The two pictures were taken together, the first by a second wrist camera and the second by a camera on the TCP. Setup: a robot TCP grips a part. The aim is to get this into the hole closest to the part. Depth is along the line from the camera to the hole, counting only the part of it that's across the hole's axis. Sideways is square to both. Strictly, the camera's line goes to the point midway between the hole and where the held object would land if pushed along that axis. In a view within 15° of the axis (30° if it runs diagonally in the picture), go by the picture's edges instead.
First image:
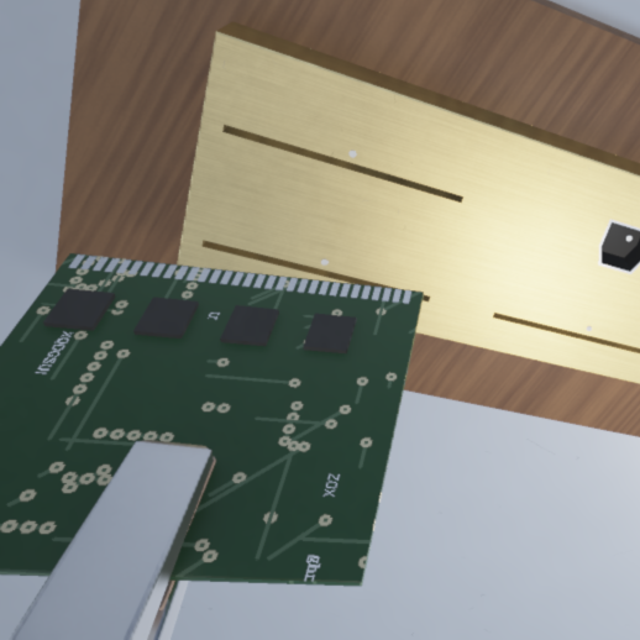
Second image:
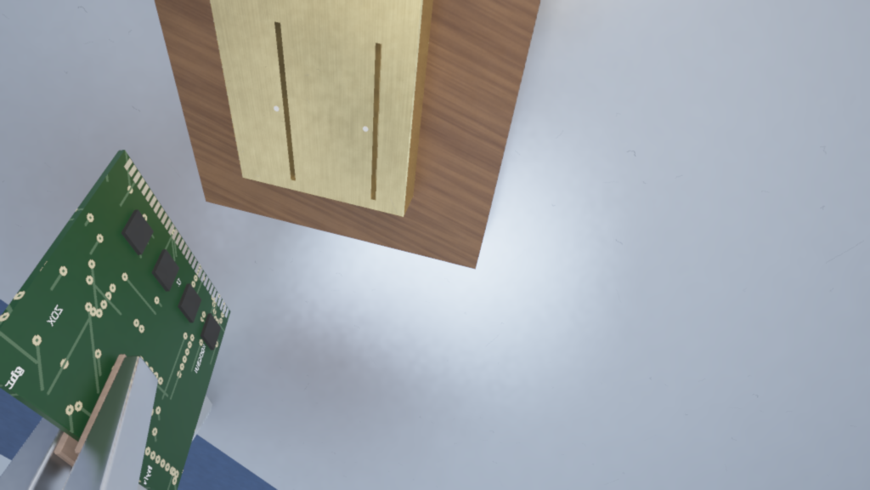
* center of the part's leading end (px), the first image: (255, 275)
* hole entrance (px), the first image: (349, 166)
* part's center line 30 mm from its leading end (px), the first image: (199, 397)
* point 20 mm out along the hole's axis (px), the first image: (338, 191)
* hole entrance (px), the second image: (286, 110)
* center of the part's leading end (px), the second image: (183, 243)
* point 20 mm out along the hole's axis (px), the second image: (260, 135)
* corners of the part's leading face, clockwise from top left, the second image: (121, 153), (127, 153), (229, 308), (224, 309)
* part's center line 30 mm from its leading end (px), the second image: (146, 327)
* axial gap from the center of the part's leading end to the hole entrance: 6.96 cm
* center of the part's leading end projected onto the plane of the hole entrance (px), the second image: (290, 130)
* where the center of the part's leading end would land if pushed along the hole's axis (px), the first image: (317, 160)
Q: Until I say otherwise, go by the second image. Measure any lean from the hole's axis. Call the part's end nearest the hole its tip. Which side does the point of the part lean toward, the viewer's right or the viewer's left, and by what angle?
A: The viewer's left, 14°
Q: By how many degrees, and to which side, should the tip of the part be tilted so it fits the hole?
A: 14° to the right
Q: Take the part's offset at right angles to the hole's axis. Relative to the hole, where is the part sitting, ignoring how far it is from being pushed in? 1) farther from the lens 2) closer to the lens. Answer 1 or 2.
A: 1
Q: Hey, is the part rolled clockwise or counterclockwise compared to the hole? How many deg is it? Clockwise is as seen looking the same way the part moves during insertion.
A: counterclockwise, 13°
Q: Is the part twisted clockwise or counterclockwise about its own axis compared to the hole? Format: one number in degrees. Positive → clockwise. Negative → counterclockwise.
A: -13
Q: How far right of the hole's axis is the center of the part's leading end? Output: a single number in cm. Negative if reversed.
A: 0.62
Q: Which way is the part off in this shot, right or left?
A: It's off to the right.
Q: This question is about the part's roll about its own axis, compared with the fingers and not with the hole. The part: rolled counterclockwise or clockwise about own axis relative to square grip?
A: counterclockwise
